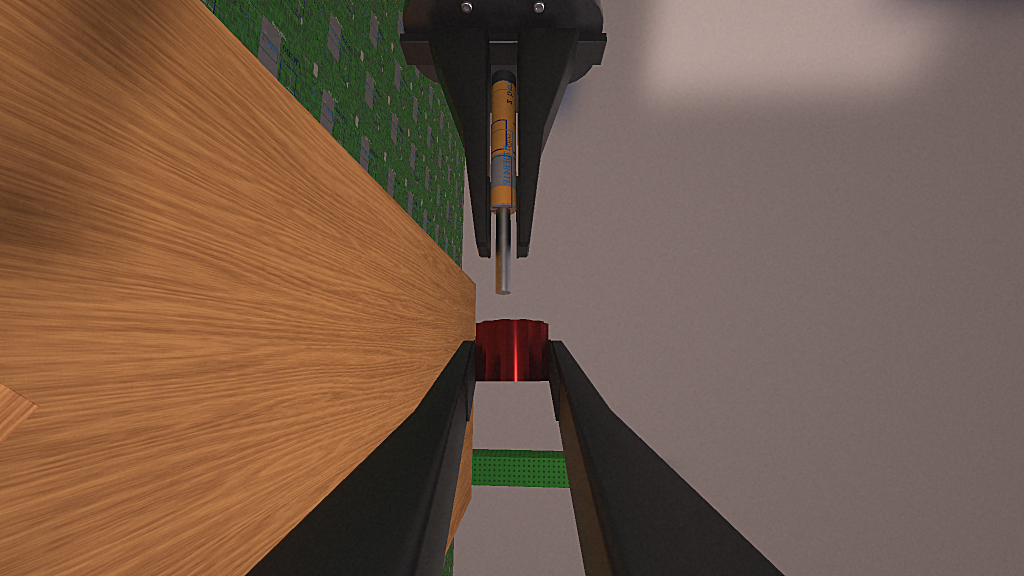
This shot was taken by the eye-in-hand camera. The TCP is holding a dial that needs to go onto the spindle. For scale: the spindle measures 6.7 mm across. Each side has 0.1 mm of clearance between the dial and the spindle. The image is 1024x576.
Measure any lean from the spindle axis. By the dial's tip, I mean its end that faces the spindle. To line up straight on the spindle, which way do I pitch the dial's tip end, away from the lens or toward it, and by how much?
Away from the lens, 2°
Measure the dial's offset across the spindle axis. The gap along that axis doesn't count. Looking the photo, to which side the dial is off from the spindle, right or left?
Right
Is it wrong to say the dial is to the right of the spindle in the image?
No
